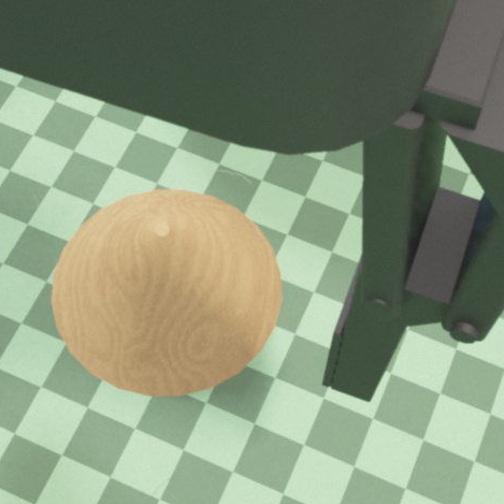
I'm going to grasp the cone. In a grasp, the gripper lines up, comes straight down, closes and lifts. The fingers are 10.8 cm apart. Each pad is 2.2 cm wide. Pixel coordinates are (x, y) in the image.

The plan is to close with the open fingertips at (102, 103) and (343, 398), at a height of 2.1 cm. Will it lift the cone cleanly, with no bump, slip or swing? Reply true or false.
false
